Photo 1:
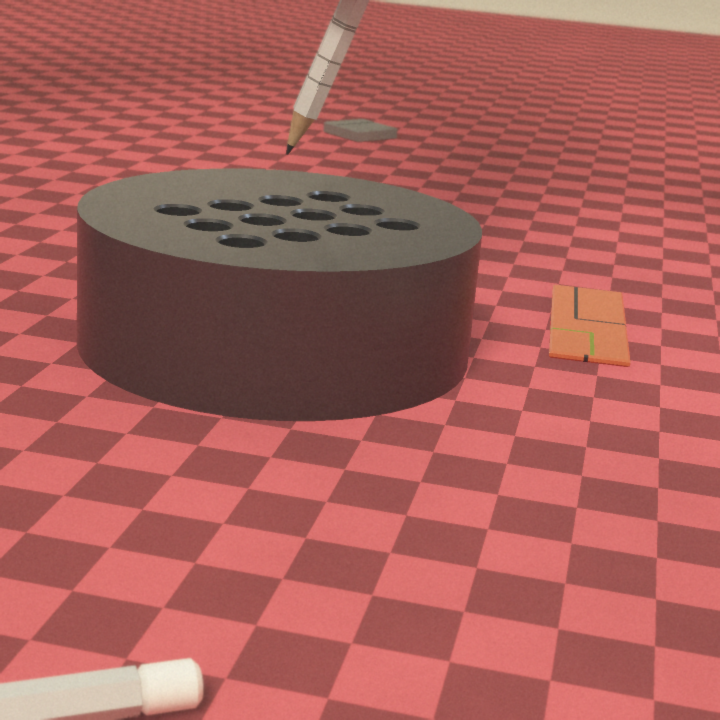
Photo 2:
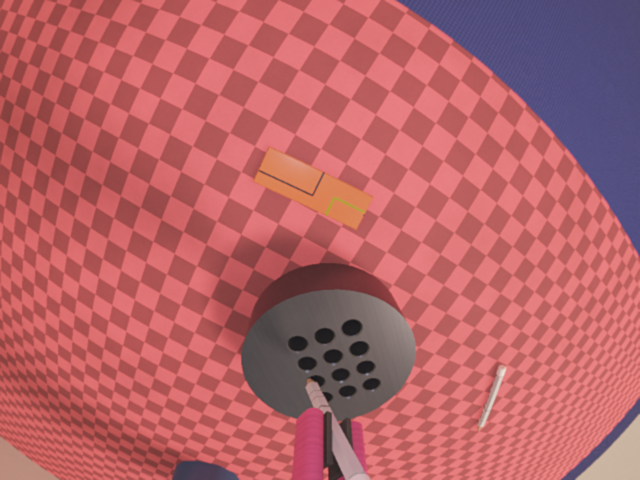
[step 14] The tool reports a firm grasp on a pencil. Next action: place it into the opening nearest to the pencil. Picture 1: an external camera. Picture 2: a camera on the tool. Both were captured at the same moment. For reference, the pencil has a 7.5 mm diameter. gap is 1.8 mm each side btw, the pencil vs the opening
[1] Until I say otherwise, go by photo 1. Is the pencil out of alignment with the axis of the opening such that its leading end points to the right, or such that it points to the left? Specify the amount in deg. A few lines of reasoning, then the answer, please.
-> Leading end at (286, 154)
30 mm back along its center line: (331, 52)
If it were straight, that would be at (293, 41)
The difference has a component of 38.6 px to the right
At about 3.83 px/mm, that's 38.6 / 3.83 = 10.1 mm
Its back end leans asin(10.1 / 30) = 20° that way, so its leading end points to the left
Answer: 20° left
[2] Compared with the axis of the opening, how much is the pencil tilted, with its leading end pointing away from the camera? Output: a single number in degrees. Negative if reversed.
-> 5
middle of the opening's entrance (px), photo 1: (280, 200)
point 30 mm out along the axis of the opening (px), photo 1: (287, 90)
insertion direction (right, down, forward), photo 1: [-0.08, 0.94, 0.34]
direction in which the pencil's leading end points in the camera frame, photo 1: [-0.41, 0.83, 0.38]
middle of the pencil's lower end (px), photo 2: (308, 378)
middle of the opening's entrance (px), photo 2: (307, 364)
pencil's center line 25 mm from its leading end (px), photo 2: (317, 398)
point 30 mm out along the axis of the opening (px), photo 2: (308, 401)
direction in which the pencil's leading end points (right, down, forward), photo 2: [-0.22, 0.00, 0.98]
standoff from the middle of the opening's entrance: 12.8 mm
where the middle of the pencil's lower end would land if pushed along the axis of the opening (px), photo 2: (307, 363)
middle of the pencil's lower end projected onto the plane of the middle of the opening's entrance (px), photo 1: (284, 200)
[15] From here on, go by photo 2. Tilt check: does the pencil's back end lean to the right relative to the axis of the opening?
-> yes
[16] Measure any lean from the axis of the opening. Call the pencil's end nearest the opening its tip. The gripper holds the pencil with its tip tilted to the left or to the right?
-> The tip is tilted to the left.
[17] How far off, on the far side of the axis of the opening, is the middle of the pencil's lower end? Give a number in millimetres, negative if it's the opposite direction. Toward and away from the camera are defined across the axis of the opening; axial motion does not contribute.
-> -0.8
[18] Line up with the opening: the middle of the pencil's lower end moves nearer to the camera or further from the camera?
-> further
